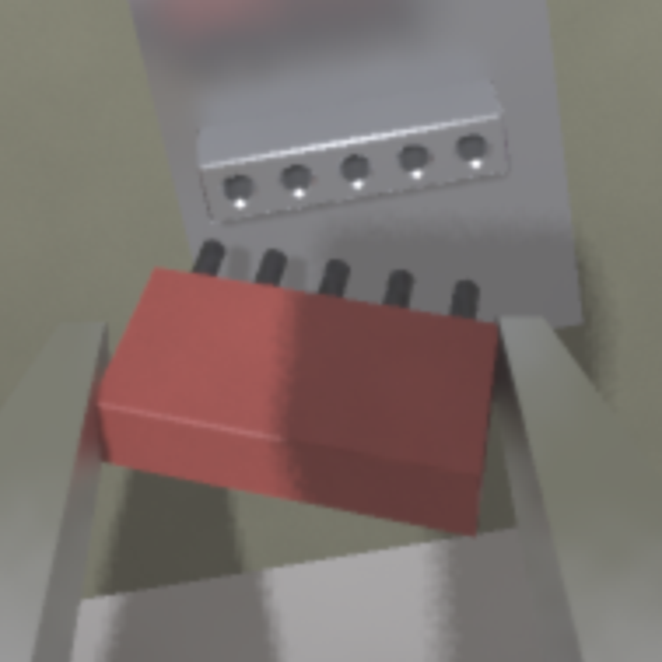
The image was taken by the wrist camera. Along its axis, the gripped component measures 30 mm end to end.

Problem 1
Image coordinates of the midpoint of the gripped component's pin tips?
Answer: (337, 268)
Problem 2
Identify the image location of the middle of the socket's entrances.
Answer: (355, 170)
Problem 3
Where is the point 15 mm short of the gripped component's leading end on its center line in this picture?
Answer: (311, 361)
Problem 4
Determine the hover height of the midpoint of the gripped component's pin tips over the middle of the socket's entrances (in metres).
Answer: 0.016 m
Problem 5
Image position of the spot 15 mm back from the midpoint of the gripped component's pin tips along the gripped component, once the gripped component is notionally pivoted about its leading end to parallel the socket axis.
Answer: (348, 359)
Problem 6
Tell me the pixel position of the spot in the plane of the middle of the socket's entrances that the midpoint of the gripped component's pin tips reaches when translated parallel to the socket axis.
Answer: (328, 189)
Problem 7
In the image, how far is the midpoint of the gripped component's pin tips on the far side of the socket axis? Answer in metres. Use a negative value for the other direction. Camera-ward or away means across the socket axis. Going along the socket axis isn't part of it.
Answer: 0.002
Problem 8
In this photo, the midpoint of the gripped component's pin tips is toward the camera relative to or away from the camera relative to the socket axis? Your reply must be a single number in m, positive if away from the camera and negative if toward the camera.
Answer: 0.002
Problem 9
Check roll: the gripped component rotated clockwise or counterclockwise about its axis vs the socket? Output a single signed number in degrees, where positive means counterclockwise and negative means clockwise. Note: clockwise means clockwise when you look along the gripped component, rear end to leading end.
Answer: -9
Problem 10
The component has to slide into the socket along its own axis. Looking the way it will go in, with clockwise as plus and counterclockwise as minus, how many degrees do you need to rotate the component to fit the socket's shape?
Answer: -9°
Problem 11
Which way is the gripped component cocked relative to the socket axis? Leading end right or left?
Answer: right
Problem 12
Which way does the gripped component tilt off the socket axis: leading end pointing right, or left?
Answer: right
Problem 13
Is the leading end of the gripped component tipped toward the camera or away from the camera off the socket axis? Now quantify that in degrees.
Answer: toward, 1°
